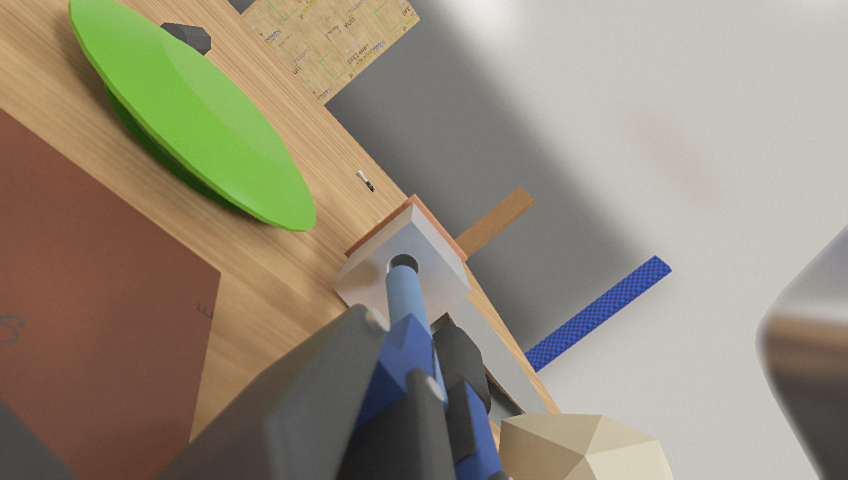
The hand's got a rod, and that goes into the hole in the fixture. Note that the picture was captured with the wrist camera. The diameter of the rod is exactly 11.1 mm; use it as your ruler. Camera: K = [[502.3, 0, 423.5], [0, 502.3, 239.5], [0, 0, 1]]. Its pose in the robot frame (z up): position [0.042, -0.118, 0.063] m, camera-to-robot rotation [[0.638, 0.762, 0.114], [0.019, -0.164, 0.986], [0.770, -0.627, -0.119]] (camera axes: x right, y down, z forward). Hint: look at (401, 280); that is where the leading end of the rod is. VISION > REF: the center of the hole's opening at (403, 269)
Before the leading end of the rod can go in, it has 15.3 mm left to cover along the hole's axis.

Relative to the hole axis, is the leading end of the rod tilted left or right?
left
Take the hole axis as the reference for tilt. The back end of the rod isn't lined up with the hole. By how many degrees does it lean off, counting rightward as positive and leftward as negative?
+6°
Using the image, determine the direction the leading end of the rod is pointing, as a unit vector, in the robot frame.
[-0.25, 0.97, 0.03]
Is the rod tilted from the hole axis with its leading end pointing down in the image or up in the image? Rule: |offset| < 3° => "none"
up
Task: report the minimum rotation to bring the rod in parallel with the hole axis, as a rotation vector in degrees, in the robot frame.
[-2, 0, -12]
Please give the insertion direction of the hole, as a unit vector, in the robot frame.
[-0.04, 1.00, 0.00]
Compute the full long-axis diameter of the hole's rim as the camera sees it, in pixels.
30
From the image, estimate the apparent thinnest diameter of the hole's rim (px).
29
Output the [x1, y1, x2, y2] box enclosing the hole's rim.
[388, 254, 418, 283]
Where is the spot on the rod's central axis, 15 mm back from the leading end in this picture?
(405, 301)
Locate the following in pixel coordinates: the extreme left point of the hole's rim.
(388, 269)
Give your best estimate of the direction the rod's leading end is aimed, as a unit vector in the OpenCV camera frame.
[-0.12, -0.36, 0.92]
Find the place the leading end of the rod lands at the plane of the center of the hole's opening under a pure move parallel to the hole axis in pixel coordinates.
(403, 269)
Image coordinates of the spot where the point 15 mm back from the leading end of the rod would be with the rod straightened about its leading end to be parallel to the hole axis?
(399, 293)
